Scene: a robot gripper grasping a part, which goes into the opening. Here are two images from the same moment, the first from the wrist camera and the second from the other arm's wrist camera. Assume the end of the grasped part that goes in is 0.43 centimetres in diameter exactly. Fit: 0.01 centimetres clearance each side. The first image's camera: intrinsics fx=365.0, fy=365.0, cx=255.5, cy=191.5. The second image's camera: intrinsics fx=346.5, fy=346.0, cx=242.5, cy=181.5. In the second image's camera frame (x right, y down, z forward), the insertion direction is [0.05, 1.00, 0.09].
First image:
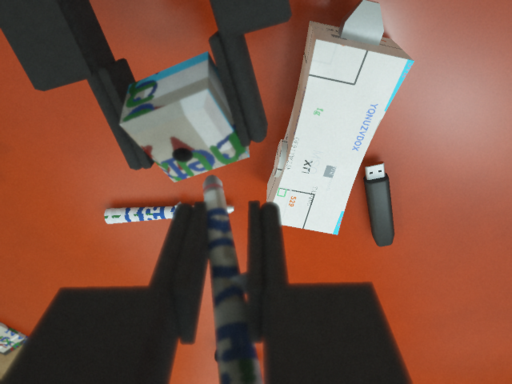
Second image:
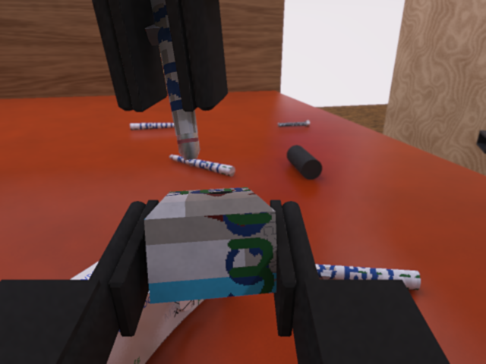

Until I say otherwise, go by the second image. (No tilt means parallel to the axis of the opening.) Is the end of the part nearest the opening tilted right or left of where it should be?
right
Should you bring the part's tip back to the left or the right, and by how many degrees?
The left, 6°
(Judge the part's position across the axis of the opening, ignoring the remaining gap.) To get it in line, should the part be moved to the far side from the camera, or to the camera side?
To the camera side, 3 mm.
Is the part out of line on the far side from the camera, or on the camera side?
On the far side from the camera, 3 mm.
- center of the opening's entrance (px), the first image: (182, 155)
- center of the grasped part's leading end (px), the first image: (211, 178)
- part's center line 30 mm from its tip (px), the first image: (230, 310)
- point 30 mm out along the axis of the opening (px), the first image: (175, 277)
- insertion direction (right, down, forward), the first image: [-0.08, -0.78, 0.62]
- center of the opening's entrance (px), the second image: (220, 192)
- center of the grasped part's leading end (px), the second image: (190, 159)
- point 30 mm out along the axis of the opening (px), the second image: (212, 34)
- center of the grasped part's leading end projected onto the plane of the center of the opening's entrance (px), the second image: (192, 192)
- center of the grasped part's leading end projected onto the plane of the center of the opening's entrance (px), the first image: (211, 156)
